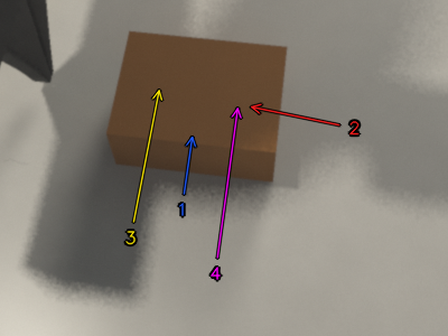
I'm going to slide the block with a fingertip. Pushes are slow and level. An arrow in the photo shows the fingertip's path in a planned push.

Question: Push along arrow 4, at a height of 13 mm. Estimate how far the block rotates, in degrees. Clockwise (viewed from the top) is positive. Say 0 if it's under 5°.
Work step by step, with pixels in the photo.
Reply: The push goes from (217, 257) to (237, 108).
In the photo, it goes mostly up.
The center of mass is at (200, 106).
The push's line passes right of the center of mass.
Pushing up, right of the center of mass, turns it counterclockwise.
Answer: -34
